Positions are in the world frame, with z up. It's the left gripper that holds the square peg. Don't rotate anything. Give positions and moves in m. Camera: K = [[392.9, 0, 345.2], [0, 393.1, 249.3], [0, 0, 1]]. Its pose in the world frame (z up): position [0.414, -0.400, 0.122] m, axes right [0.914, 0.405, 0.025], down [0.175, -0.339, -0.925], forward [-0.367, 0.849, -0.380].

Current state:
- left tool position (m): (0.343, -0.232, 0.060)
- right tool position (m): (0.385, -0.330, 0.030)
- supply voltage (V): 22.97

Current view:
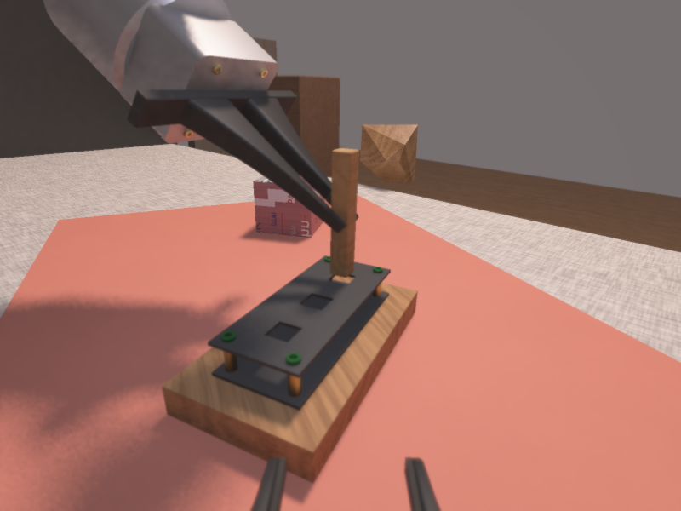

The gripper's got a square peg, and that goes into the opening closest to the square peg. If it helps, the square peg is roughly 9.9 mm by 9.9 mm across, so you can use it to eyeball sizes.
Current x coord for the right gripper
0.385
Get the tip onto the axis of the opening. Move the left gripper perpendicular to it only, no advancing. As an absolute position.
(0.343, -0.232, 0.060)
